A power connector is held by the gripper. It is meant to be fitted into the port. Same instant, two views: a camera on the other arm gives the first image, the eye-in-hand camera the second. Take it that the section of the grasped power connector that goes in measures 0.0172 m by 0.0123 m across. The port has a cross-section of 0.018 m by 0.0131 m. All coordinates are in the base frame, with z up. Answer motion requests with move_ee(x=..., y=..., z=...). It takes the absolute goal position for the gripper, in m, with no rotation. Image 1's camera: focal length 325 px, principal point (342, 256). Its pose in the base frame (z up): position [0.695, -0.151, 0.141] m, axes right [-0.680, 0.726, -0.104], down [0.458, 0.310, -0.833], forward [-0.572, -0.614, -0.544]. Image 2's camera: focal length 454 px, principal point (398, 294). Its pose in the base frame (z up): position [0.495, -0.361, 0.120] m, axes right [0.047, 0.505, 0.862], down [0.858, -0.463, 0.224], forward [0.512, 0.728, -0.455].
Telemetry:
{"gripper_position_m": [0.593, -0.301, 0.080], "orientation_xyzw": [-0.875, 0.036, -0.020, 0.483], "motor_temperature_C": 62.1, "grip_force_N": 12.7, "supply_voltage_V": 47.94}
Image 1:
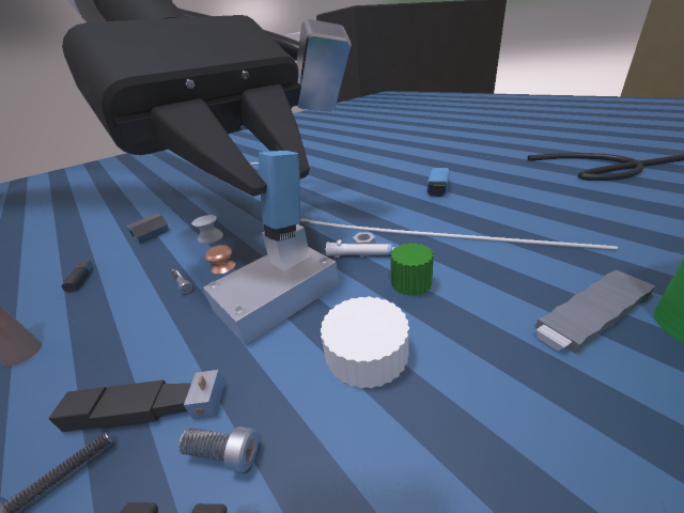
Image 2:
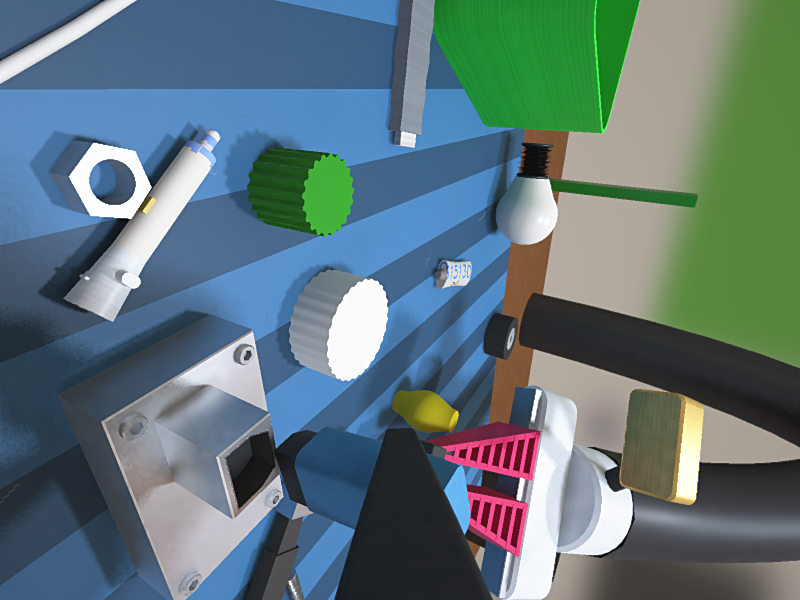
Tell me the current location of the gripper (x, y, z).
[0.593, -0.301, 0.080]

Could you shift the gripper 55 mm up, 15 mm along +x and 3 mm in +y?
move_ee(x=0.608, y=-0.298, z=0.135)
